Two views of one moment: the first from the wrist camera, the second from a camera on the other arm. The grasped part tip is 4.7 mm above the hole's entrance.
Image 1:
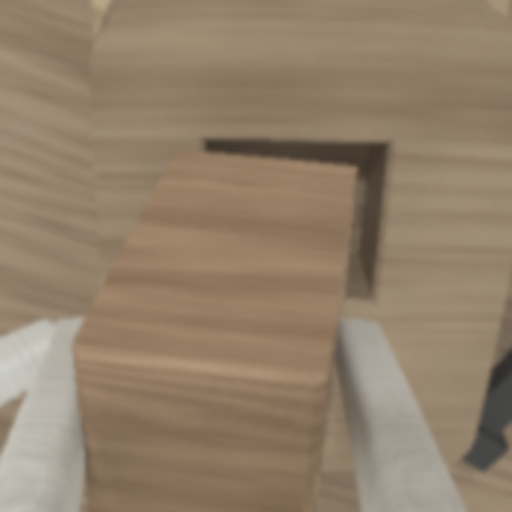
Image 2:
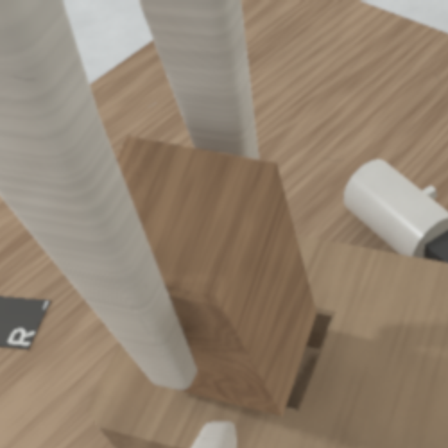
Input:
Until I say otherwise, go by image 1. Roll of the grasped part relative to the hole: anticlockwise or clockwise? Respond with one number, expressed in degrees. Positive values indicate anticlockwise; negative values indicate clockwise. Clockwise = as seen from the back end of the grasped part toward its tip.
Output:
0.0
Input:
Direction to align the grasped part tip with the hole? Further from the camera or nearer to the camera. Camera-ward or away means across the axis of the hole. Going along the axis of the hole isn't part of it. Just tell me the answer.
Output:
Further
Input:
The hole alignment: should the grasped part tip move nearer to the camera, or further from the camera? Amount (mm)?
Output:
Further, 1.8 mm
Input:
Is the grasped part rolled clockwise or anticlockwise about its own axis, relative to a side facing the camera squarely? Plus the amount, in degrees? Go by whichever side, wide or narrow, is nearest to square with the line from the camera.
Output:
Anticlockwise, 12.4°
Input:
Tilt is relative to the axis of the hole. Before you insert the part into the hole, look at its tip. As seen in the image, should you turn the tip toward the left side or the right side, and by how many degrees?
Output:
The left side, 11.4 degrees
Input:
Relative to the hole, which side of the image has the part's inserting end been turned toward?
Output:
Right
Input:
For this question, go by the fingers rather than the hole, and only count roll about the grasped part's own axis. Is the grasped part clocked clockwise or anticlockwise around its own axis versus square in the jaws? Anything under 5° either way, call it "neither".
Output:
neither
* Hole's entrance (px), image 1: (293, 226)
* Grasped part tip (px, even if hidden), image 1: (263, 234)
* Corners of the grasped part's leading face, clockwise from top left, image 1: (184, 154), (349, 169), (336, 309), (185, 292)
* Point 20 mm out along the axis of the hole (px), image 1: (304, 283)
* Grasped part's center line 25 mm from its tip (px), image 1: (240, 311)
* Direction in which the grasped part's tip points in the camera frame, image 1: [0.22, -0.57, 0.79]
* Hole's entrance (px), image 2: (260, 346)
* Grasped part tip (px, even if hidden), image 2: (246, 352)
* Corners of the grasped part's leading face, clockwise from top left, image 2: (215, 296), (311, 317), (280, 412), (181, 387)
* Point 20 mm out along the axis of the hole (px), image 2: (247, 298)
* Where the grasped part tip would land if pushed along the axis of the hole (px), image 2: (250, 362)
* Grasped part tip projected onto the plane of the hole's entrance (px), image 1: (262, 221)
